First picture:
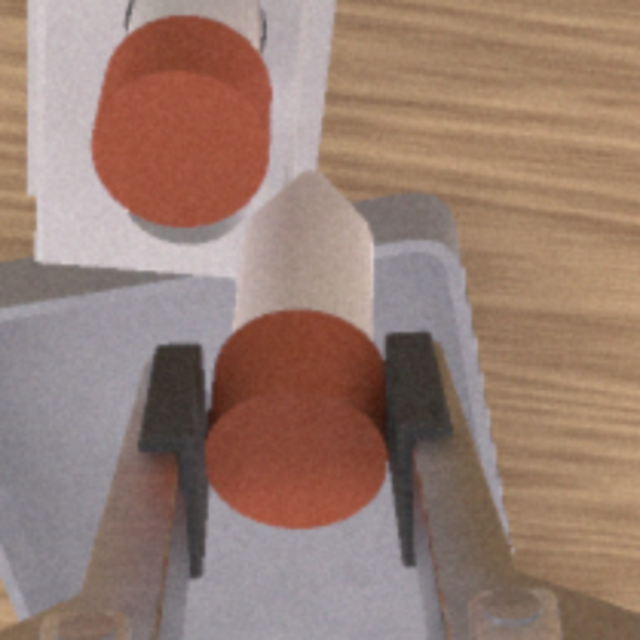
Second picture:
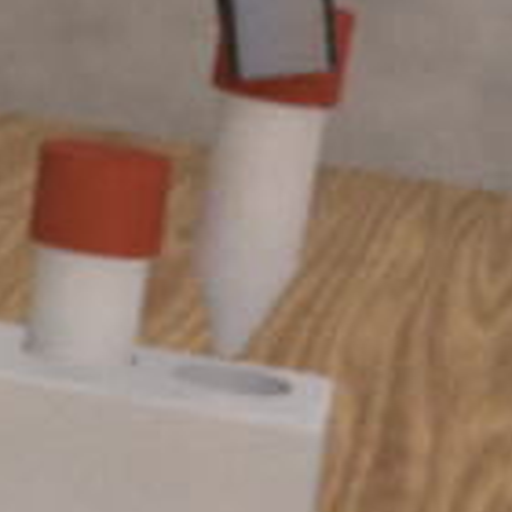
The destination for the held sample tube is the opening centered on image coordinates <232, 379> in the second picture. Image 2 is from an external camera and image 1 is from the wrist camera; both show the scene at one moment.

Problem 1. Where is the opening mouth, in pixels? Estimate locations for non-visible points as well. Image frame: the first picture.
(185, 188)

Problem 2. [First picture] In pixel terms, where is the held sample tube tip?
(311, 183)

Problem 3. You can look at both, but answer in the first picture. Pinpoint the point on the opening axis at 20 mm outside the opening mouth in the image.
(175, 271)

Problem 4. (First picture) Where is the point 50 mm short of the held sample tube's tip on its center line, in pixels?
(297, 426)

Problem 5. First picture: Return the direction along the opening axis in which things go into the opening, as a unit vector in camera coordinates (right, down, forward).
[-0.02, -0.57, 0.82]

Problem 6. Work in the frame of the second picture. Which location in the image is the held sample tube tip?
(226, 353)

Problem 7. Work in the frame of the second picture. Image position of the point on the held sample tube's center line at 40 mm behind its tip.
(272, 104)

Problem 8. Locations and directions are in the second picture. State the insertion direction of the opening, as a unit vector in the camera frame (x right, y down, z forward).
[-0.14, 0.98, 0.17]

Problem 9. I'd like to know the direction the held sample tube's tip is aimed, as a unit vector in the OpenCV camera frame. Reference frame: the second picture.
[-0.16, 0.97, 0.20]

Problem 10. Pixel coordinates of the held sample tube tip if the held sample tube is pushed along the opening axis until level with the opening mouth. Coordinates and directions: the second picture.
(226, 354)

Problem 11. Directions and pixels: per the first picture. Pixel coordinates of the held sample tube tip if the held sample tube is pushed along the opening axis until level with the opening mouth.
(311, 182)

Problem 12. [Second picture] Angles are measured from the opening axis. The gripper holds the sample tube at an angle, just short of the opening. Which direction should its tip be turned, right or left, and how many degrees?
Right, 1.8 degrees

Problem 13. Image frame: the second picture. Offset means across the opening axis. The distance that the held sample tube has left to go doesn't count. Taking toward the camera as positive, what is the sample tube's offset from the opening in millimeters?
-17 mm

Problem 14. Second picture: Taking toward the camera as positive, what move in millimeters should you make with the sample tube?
17 mm

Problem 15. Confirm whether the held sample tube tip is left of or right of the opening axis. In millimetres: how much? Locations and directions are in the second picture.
left, 2 mm

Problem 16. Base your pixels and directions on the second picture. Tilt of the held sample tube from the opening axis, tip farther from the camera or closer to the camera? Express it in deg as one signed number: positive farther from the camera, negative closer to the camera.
1.8

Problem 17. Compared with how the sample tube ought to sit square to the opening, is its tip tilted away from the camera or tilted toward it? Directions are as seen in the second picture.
Away from the camera

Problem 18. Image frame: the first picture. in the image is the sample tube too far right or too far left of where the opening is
too far right

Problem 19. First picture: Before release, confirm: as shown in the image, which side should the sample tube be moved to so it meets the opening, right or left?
Left
